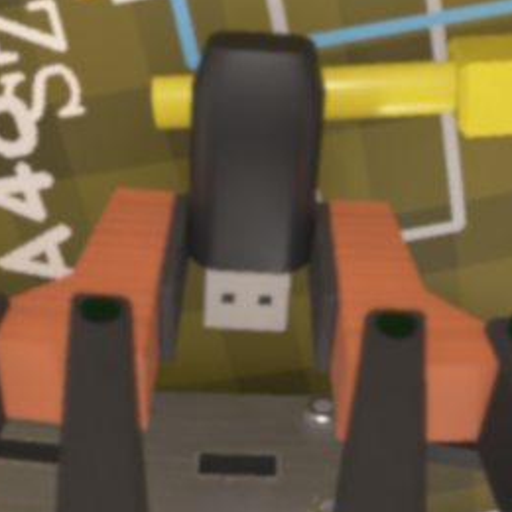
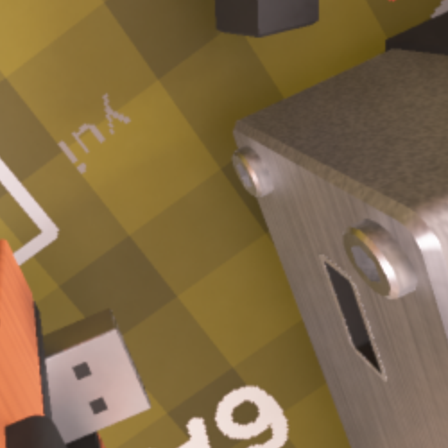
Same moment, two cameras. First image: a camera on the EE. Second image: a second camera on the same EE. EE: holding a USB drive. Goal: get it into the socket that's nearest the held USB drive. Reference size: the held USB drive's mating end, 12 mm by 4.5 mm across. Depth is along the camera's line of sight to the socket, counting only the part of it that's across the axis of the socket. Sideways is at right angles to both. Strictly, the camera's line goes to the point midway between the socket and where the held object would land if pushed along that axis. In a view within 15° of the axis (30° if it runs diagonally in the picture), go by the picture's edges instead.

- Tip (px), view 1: (245, 320)
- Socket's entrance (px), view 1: (237, 464)
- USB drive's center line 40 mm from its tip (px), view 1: (260, 68)
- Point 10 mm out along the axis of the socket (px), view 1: (238, 421)
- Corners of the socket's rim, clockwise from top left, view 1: (199, 452), (276, 455), (276, 476), (197, 474)
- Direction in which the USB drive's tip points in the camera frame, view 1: [-0.05, 0.93, 0.37]
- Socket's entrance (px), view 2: (352, 316)
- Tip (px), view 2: (130, 357)
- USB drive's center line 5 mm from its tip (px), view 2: (92, 373)
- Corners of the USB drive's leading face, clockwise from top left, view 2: (109, 306), (143, 382), (152, 408), (117, 328)
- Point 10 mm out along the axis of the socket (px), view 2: (266, 355)
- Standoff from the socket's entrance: 24 mm
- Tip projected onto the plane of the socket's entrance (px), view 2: (310, 275)
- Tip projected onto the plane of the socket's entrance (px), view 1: (243, 431)

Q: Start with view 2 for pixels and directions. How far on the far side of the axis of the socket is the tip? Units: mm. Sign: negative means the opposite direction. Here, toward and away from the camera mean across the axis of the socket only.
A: 5

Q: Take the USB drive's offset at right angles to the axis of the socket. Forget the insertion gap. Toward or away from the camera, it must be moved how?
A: Toward the camera

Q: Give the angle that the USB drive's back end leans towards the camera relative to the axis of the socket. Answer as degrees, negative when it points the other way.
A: 1

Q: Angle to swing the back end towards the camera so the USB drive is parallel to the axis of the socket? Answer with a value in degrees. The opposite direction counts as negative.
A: -1

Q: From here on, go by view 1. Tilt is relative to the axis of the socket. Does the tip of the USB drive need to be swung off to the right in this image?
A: Yes.

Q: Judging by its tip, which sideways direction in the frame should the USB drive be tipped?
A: Right
